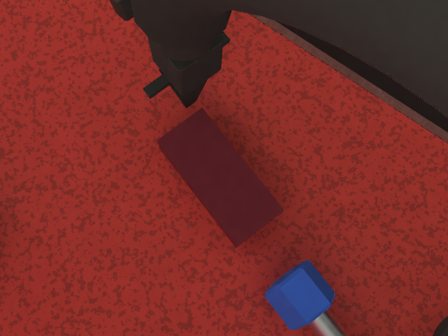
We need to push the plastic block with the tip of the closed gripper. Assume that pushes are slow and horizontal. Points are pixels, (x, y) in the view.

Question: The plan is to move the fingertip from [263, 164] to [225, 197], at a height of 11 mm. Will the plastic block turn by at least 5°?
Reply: Yes.
